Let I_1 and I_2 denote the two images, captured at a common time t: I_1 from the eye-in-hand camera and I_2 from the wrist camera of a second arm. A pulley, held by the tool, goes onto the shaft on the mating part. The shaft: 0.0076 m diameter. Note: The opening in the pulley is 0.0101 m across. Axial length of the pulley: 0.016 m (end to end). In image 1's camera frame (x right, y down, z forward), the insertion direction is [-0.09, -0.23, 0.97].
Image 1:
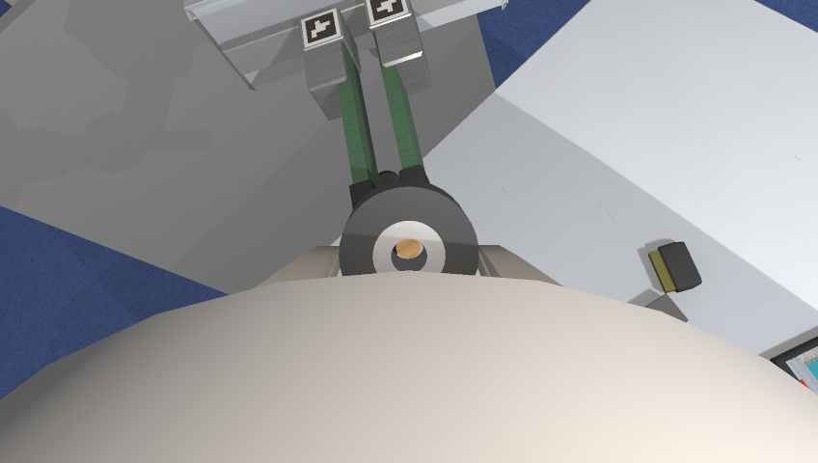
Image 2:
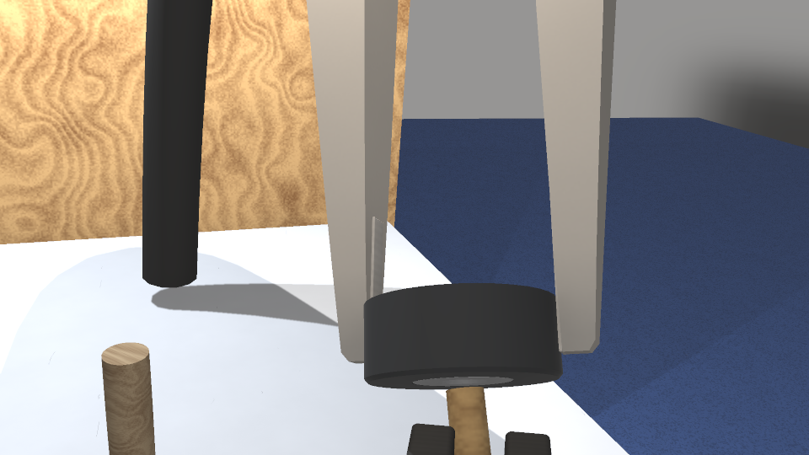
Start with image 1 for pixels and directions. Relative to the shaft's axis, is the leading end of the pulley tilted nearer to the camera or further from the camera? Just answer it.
further
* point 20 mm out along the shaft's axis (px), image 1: [414, 265]
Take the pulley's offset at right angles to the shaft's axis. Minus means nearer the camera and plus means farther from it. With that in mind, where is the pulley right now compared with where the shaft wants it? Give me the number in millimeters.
-1.6 mm
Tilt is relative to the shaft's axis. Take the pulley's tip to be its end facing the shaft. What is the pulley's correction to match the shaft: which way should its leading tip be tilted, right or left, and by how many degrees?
Left, 3 degrees
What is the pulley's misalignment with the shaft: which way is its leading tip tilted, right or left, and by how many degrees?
Right, 3 degrees
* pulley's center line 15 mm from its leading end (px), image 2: [459, 307]
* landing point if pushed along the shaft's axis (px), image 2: [463, 388]
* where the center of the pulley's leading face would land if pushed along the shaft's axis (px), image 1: [407, 241]
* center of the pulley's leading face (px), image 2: [462, 381]
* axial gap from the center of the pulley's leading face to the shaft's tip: 0.0013 m
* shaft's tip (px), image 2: [464, 389]
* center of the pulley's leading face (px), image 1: [407, 242]
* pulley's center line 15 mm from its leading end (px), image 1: [409, 255]
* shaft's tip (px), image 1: [408, 246]
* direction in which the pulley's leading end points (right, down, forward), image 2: [0.02, 0.95, -0.30]
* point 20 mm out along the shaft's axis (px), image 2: [454, 292]
